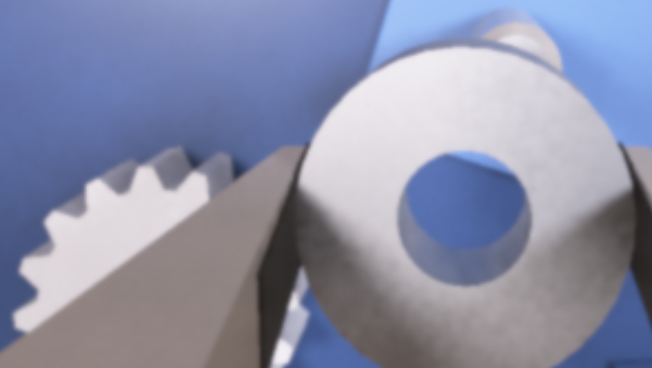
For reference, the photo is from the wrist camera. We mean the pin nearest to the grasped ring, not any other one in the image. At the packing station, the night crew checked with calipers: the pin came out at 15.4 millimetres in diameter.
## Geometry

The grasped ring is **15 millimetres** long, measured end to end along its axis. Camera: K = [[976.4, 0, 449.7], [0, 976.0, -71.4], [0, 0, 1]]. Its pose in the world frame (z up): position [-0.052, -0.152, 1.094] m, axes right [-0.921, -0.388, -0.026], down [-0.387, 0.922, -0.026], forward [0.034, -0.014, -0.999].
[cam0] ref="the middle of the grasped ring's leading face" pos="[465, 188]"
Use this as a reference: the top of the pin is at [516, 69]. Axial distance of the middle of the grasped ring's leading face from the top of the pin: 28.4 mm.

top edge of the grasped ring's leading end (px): [465, 37]
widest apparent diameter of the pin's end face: 69 px
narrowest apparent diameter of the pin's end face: 68 px
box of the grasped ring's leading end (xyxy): [316, 38, 616, 340]
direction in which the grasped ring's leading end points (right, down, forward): [0.03, 0.03, 1.00]
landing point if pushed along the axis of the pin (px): [467, 147]
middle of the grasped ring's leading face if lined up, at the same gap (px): [525, 94]
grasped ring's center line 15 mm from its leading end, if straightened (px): [464, 218]

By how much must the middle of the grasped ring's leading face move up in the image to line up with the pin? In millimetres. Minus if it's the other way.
12.9

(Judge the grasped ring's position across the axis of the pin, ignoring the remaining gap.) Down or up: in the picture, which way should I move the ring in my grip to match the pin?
up

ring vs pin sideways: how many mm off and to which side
8.1 mm, left

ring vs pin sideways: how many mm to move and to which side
8.1 mm, right

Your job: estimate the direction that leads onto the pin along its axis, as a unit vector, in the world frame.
[0.00, 0.00, -1.00]

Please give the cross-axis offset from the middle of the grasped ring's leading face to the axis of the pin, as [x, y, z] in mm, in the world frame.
[-2.5, -15.1, 0.0]

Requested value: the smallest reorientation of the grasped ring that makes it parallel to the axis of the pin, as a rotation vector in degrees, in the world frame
[0, 0, 0]

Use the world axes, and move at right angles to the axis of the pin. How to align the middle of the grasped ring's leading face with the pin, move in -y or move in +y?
-y
